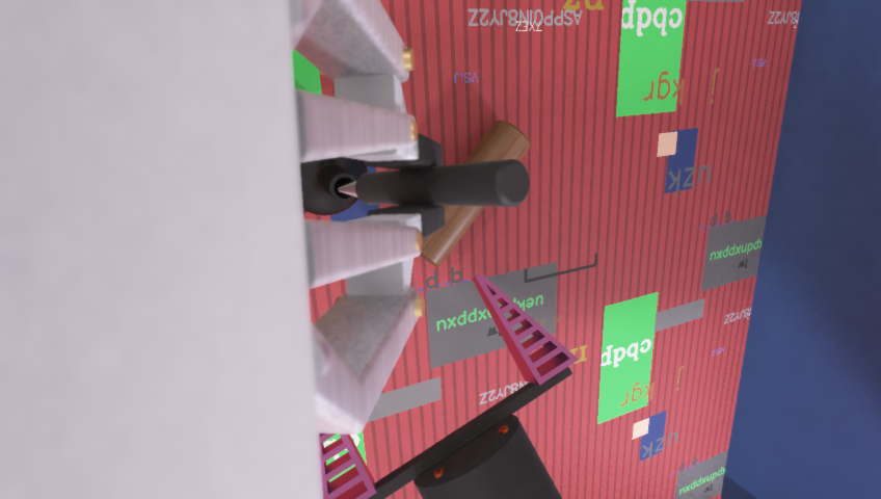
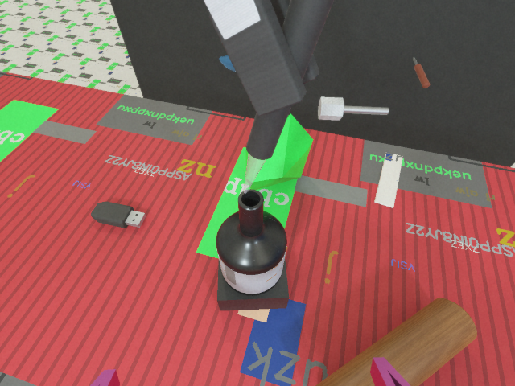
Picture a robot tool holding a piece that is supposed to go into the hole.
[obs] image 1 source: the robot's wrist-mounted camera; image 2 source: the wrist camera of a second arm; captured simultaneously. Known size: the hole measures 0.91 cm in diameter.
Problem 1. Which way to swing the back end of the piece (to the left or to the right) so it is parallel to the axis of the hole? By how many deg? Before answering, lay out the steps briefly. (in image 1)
Tip at (340, 189)
50 mm back along its center line: (402, 187)
If it were straight, that would be at (374, 216)
The difference has a component of 31.0 px to the right
At about 2.95 px/mm, that's 31.0 / 2.95 = 10.5 mm
Its back end leans asin(10.5 / 50) = 12° that way, so its tip points to the left
Final answer: left, 12°
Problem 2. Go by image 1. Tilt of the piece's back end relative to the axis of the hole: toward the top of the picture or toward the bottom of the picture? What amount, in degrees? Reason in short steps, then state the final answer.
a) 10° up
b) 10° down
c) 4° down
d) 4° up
Tip at (340, 189)
50 mm back along its center line: (402, 187)
If it were straight, that would be at (374, 216)
The difference has a component of 25.5 px toward the top of the picture
At about 3.02 px/mm, that's 25.5 / 3.02 = 8.4 mm
Its back end leans asin(8.4 / 50) = 10° that way, so its tip points toward the bottom of the picture
Final answer: a
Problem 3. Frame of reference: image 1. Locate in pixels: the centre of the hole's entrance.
(344, 187)
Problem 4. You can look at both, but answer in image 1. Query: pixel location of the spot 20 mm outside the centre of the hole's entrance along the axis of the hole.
(356, 196)
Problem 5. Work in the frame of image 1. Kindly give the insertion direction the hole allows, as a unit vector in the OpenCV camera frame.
[-0.40, -0.27, 0.87]
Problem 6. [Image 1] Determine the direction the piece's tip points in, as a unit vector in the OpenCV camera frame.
[-0.58, -0.07, 0.81]
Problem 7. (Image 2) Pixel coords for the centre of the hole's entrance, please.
(250, 198)
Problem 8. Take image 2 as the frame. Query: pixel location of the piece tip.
(245, 192)
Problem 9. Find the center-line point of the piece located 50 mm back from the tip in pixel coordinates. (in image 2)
(277, 99)
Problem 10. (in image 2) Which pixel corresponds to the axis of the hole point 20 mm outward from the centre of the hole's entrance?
(250, 171)
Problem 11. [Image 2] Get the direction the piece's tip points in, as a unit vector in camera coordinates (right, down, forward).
[-0.26, 0.66, 0.71]
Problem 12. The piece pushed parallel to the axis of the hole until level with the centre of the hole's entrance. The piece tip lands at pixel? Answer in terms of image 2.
(245, 197)
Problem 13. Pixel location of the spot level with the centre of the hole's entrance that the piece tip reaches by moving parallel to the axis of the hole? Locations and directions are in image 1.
(337, 187)
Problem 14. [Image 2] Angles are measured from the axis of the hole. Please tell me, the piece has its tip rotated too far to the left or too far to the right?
Too far to the left.
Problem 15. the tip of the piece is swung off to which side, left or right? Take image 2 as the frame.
left
